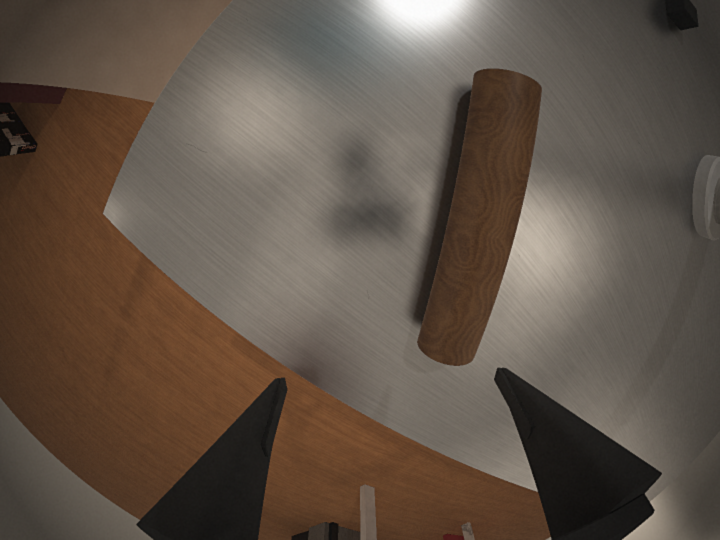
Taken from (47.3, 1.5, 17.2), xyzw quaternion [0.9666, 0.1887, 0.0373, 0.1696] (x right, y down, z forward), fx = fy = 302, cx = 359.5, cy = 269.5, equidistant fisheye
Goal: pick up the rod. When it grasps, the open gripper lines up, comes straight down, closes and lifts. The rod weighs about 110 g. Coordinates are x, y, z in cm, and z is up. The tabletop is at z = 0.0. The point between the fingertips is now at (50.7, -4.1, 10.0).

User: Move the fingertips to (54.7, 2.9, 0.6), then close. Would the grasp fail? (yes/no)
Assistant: no
